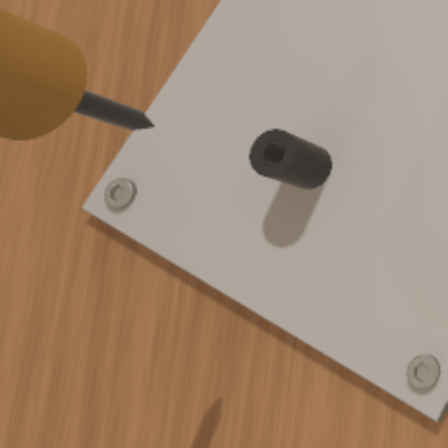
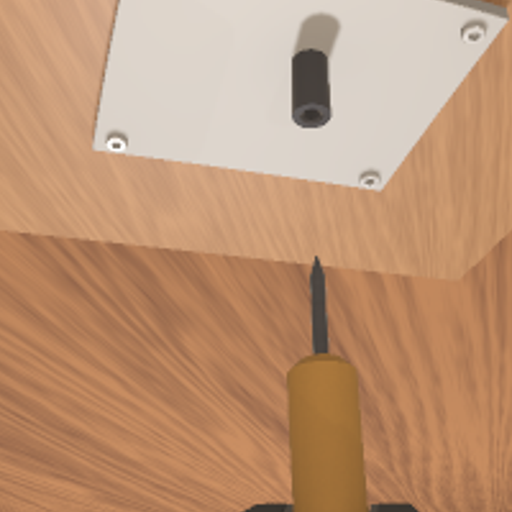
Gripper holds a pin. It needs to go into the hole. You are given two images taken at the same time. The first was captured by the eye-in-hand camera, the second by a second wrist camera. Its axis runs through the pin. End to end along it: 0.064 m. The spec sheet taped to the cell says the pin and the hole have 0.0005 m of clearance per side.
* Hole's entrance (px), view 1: (272, 152)
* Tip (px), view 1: (152, 126)
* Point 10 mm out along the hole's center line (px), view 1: (242, 141)
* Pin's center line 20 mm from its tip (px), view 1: (43, 88)
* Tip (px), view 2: (316, 256)
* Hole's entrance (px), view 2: (311, 116)
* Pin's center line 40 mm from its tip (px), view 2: (329, 486)
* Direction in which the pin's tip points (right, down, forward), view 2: [-0.11, -0.89, 0.44]
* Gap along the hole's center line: 32.4 mm
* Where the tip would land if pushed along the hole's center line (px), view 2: (309, 109)
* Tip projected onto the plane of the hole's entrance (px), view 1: (271, 167)
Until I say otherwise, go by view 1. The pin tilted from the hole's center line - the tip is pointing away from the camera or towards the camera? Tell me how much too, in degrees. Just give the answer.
Away, 0.9 degrees
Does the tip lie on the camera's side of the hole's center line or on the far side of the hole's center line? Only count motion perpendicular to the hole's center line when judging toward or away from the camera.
Camera's side
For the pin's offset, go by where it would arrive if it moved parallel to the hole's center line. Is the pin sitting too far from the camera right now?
No
